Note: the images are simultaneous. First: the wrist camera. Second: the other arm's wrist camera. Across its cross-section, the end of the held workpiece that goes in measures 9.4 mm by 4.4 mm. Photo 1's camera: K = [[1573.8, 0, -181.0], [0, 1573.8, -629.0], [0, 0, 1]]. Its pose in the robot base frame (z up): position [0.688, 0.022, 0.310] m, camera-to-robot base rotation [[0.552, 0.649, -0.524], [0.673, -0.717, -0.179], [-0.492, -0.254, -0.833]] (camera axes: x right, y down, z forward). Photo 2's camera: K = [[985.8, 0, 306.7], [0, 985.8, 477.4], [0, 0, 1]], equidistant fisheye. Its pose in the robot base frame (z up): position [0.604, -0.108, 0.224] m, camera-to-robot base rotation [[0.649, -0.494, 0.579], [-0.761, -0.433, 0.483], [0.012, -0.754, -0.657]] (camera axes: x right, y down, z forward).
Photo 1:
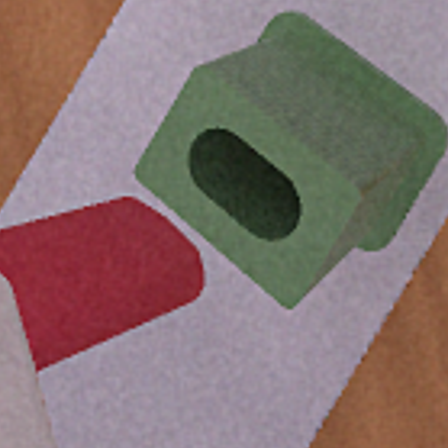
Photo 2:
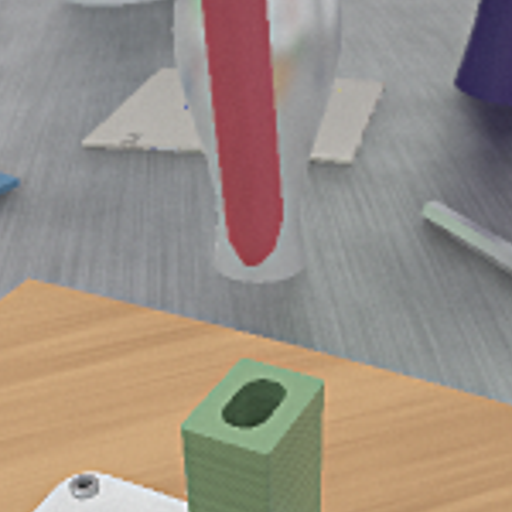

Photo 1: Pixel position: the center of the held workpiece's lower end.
(171, 243)
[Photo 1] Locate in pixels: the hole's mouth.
(243, 183)
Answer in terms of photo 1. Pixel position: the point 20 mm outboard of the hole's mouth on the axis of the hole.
(181, 224)
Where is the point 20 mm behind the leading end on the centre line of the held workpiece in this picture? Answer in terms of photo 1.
(78, 276)
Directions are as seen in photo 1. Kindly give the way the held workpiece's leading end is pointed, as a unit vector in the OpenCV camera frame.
[0.52, 0.32, 0.79]
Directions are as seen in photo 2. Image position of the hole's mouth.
(254, 402)
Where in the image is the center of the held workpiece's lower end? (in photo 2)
(258, 254)
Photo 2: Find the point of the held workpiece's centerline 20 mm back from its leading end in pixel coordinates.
(244, 104)
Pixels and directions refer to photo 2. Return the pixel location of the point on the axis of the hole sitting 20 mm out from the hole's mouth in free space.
(251, 274)
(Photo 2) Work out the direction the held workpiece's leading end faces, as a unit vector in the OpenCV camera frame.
[0.05, 0.72, 0.69]
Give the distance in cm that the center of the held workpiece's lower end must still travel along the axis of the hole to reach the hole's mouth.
2.27 cm
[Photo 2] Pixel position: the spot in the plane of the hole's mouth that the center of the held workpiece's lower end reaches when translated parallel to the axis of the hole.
(261, 402)
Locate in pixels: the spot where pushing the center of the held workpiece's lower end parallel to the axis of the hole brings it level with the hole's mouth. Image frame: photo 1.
(243, 194)
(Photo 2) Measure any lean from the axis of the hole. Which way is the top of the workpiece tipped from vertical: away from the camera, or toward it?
toward
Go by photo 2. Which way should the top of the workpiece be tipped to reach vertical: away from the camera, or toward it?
away
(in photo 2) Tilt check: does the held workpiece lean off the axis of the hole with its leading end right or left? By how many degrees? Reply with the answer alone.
Right, 4 degrees
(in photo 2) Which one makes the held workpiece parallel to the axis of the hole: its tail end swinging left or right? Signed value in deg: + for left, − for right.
-4
